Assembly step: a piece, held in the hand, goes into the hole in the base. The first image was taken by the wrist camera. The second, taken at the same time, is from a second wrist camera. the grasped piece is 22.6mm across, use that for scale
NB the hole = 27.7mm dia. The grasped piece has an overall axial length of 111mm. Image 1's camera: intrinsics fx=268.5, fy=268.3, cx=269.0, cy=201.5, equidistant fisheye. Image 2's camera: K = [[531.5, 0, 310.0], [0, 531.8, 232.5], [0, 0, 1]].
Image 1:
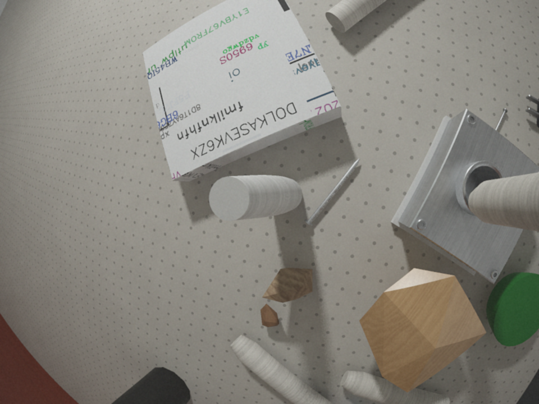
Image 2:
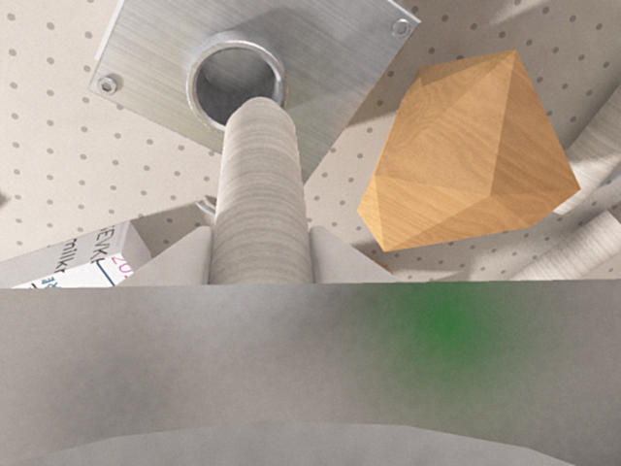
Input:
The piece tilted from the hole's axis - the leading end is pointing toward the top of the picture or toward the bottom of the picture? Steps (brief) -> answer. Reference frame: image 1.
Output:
Leading end at [478, 202]
50 mm back along its center line: [530, 202]
If it were straight, that would be at [529, 207]
The difference has a component of 5.2 px toward the top of the picture
At about 2.47 px/mm, that's 5.2 / 2.47 = 2.1 mm
Its tail end leans asin(2.1 / 50) = 2° that way, so its leading end points toward the bottom of the picture
Answer: Down

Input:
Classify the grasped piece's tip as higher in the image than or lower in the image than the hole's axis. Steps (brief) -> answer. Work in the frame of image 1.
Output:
Leading end at [478, 202], hole at [486, 189]
Gap along the axis ≈ 3.9 mm
Pushed straight in, it lands at [475, 201]
Its miss has a component of 13.1 px toward the bottom of the picture
Scale that way ≈ 1.71 px/mm
Offset = 13.1 / 1.71 = 7.7 mm
Answer: Lower

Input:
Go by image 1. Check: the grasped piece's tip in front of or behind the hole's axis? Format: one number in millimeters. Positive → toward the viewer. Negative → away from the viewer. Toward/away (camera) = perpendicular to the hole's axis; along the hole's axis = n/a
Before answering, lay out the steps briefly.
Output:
Image 1: leading end at [478, 202], hole at [486, 189]
Image 2: leading end at [260, 118], hole at [237, 92]
Let g be the gap along the axis, d the offset away from image 1's camera, and s the offset downward in image 1
s ≈ 7.6 mm
In image 1 it looks -4.6 mm out along the axis: 0.51 g + 0.86 d - 0.04 s = -4.6
In image 2 it looks 8.4 mm out along the axis: 0.38 g - 0.93 d + 0.02 s = 8.4
Solving: g = 3.9 mm, d = -7.3 mm
Answer: 7.3
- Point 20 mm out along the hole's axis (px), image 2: [238, 117]
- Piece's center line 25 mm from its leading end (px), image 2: [261, 153]
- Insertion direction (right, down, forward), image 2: [-0.12, -0.60, 0.79]
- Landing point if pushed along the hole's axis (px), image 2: [260, 113]

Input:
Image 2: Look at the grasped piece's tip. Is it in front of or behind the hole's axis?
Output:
Behind

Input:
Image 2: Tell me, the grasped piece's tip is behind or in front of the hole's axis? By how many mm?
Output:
7.9 mm behind

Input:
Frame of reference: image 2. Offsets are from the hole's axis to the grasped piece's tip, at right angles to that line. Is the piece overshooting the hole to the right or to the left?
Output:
right

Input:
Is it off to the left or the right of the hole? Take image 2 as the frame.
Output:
right
